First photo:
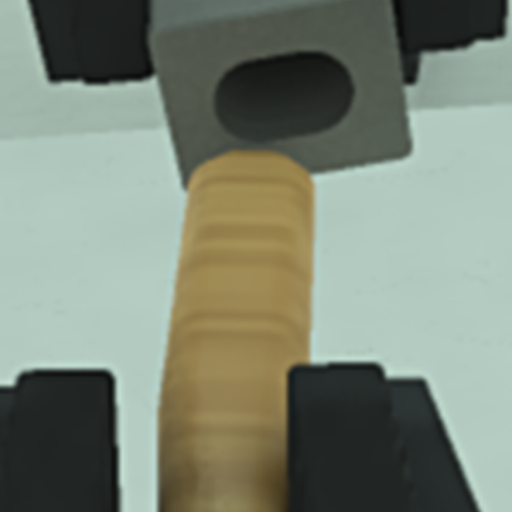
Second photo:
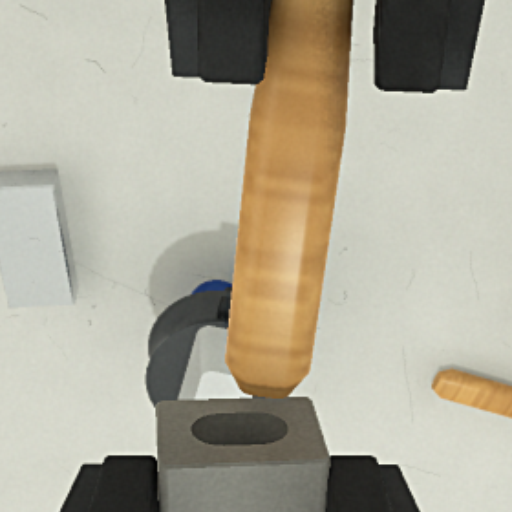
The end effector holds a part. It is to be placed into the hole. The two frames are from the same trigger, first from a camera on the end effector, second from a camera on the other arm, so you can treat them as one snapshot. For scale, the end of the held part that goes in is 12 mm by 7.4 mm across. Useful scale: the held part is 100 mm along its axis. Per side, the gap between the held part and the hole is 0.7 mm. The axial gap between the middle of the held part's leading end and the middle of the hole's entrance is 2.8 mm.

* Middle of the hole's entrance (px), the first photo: (283,97)
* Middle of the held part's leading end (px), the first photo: (254,170)
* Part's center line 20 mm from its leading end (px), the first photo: (243,291)
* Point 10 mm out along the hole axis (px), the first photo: (289,148)
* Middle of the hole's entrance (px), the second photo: (239,428)
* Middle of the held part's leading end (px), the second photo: (264,390)
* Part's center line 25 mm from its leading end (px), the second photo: (286,217)
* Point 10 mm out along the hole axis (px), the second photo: (240,363)
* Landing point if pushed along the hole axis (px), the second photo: (263,407)
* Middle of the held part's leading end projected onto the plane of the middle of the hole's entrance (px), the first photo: (252,156)
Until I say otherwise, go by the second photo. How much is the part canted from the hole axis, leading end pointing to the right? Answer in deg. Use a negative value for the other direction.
-5
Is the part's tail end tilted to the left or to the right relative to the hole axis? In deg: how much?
5° right
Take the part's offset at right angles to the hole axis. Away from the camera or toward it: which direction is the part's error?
Away from the camera.
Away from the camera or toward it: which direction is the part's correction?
Toward the camera.
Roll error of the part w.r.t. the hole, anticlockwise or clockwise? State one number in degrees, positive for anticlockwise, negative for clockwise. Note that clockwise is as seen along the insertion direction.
-10
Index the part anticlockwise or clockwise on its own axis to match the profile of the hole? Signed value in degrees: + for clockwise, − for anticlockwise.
-10
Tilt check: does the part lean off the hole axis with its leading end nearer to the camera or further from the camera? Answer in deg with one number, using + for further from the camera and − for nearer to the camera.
-2
